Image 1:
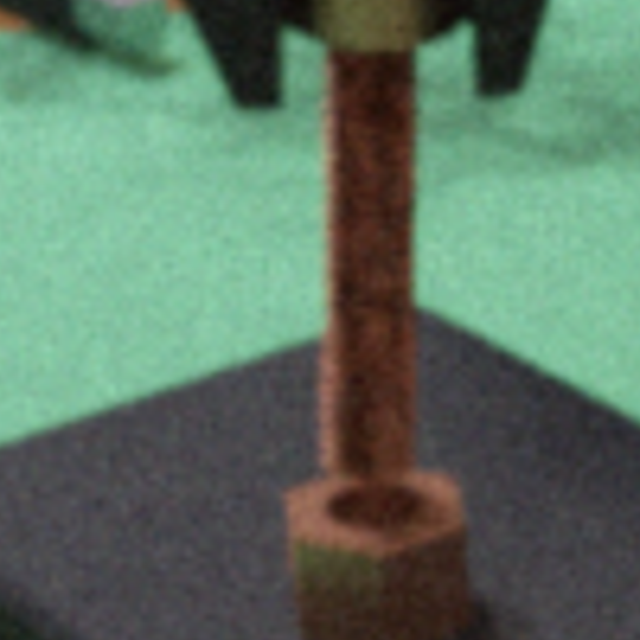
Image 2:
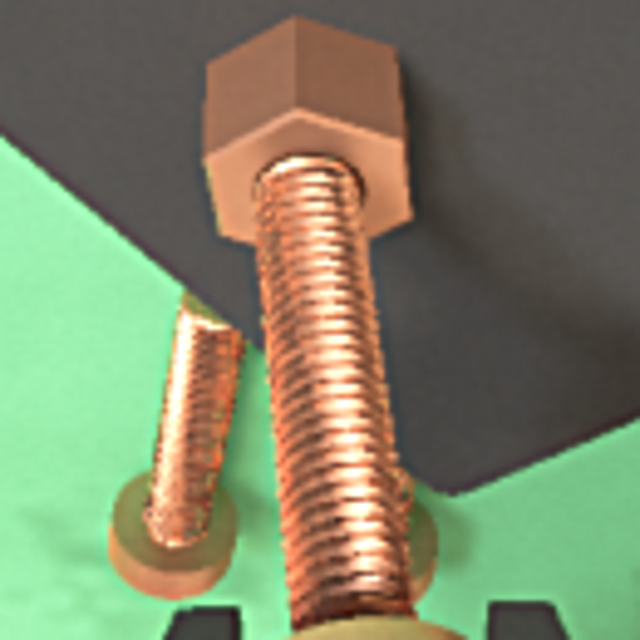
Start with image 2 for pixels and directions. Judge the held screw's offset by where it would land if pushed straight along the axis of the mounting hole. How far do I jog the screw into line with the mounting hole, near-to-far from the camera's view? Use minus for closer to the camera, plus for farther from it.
+2.7 mm

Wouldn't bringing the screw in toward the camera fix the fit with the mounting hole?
No

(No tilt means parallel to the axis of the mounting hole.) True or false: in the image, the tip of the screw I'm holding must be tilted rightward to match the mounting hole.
True

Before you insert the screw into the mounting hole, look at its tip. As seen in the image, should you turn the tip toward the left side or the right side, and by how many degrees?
The right side, 4.1 degrees

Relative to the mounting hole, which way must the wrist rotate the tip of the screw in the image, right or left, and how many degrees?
Right, 4.1 degrees
